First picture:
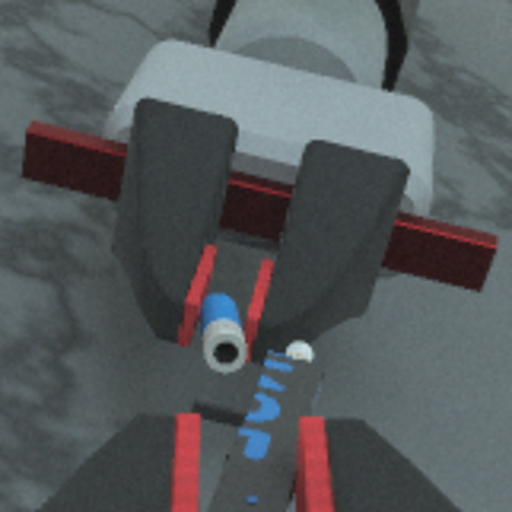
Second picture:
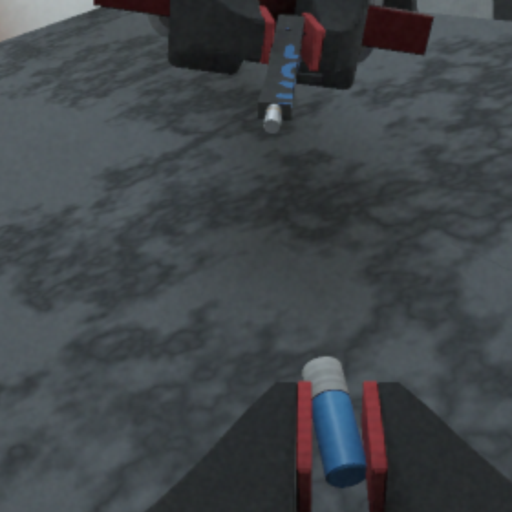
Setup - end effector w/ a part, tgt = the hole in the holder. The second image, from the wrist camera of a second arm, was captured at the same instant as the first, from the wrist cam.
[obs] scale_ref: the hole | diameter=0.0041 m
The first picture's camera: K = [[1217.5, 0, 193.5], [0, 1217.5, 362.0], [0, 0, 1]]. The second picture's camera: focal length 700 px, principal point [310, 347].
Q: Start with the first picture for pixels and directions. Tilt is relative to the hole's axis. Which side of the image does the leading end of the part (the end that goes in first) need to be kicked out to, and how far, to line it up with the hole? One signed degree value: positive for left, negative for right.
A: 13.3°

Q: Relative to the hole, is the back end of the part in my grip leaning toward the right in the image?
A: No

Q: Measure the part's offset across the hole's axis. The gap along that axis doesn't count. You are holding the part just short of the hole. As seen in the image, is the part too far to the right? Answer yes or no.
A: Yes

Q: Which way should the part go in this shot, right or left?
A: It should go left.

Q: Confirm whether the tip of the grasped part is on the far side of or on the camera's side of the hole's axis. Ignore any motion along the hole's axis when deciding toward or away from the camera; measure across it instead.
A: camera's side
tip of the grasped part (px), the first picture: [299, 353]
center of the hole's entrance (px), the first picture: [226, 353]
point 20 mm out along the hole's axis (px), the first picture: [234, 395]
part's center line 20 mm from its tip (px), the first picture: [280, 411]
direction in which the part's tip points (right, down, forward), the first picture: [0.19, -0.35, 0.92]
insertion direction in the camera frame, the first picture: [-0.05, -0.36, 0.93]
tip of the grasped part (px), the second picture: [271, 126]
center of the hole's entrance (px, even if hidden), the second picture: [322, 369]
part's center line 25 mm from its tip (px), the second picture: [281, 75]
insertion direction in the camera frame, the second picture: [0.17, 0.75, -0.64]
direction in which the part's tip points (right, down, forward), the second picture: [-0.06, 0.72, -0.69]
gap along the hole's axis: 53 mm
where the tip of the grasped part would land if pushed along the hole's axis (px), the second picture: [315, 295]
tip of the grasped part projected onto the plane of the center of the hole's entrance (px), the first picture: [260, 247]

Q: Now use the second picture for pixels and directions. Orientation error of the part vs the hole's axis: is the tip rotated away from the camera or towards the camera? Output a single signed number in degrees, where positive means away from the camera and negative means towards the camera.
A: -5.5
